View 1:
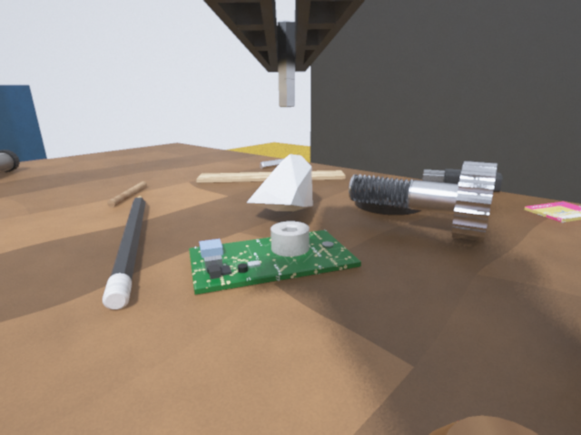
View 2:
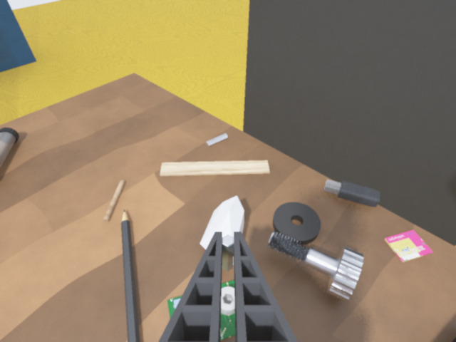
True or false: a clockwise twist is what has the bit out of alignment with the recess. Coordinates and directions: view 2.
True
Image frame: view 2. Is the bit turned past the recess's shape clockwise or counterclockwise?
clockwise
